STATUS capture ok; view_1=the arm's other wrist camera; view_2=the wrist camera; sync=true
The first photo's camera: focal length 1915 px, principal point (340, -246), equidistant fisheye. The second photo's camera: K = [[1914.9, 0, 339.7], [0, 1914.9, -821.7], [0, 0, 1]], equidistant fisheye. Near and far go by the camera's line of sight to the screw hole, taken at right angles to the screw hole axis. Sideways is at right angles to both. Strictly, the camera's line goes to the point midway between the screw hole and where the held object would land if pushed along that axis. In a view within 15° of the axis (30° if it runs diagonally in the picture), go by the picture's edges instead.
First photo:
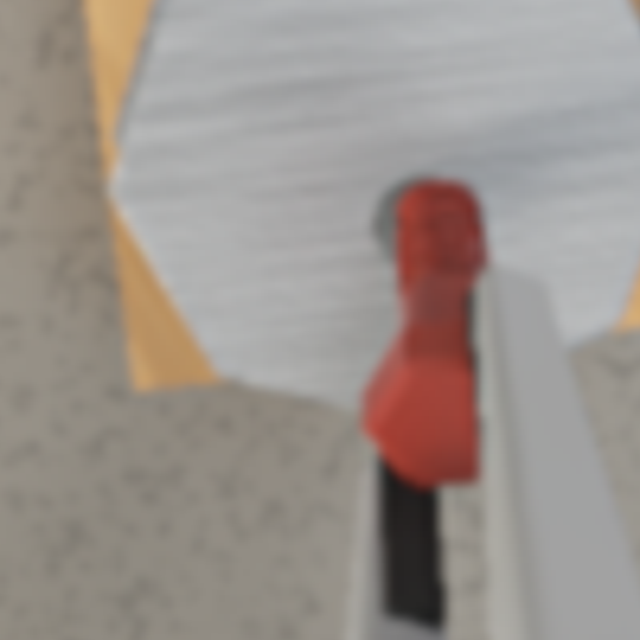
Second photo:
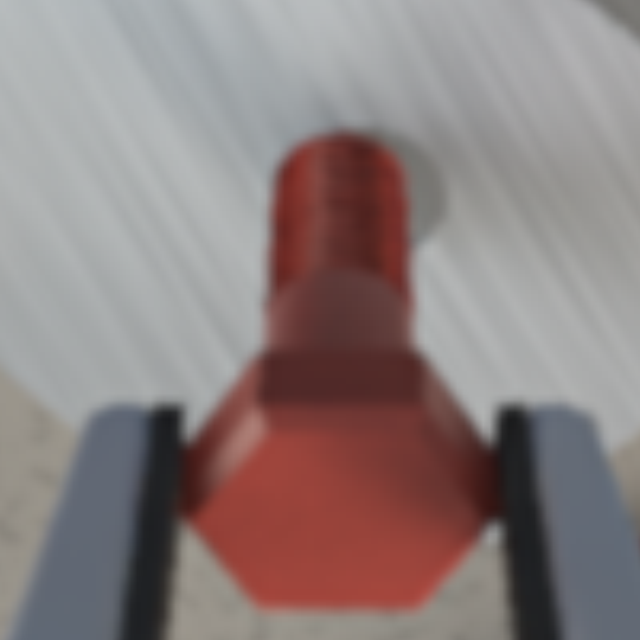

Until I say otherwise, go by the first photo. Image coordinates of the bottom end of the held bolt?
(439, 213)

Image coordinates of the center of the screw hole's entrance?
(421, 223)

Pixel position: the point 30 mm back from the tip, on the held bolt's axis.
(453, 372)

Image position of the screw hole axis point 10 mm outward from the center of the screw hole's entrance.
(435, 252)

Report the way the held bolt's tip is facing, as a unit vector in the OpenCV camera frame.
[0.00, -0.31, 0.95]

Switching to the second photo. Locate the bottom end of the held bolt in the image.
(339, 186)

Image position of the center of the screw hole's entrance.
(371, 192)

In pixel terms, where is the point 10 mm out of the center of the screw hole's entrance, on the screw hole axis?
(336, 261)

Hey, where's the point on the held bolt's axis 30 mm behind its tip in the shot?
(339, 429)

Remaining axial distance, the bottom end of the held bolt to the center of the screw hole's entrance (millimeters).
1 mm

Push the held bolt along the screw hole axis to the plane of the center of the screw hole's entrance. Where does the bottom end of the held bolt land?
(344, 177)

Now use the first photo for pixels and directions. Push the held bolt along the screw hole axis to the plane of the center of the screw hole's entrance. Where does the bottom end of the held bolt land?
(437, 210)

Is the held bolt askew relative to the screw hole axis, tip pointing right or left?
right

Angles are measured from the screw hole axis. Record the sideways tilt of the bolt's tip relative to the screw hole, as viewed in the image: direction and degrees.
Right, 11°

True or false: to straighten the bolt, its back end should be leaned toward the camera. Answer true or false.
true

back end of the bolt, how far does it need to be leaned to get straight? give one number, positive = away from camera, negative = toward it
-10°

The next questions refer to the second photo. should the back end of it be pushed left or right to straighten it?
left

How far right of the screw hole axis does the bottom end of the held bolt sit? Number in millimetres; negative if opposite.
-2
